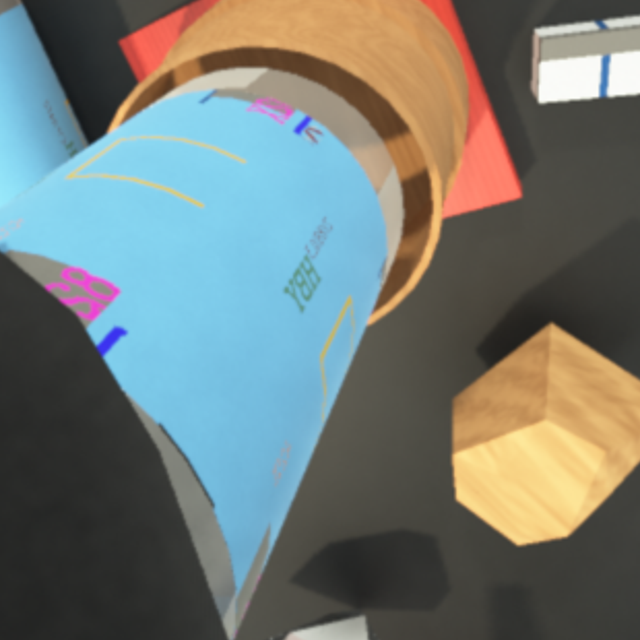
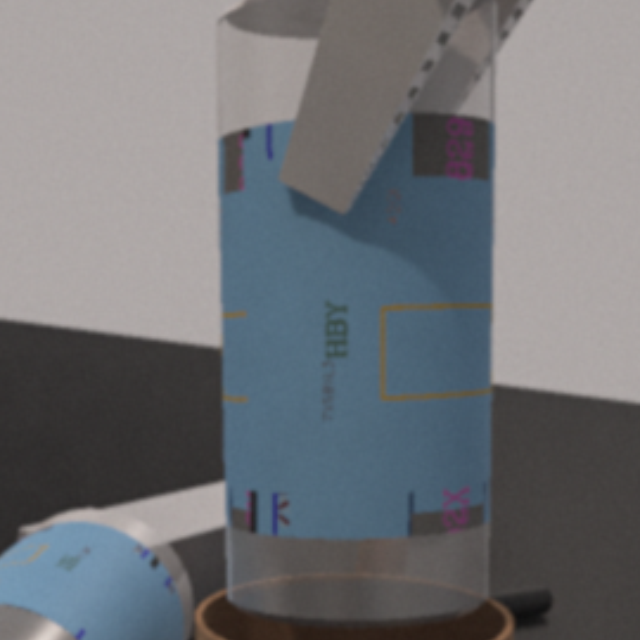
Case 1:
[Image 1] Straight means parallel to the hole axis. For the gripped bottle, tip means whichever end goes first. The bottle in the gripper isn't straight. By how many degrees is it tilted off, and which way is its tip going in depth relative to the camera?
2°, tip away from the camera
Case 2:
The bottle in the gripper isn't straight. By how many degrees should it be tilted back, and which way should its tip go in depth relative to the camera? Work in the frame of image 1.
2°, tip toward the camera
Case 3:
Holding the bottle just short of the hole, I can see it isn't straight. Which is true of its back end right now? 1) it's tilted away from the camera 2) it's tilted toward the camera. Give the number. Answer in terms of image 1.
2
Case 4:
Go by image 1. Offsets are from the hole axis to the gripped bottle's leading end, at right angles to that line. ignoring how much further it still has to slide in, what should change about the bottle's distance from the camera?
make it farther
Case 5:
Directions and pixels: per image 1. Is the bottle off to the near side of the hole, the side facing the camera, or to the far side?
near
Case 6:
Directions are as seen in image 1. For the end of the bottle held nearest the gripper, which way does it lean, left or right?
left
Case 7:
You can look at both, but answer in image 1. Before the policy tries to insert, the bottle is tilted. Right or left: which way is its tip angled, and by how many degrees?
Right, 5 degrees
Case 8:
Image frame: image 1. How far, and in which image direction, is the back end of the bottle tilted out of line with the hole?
5° to the left
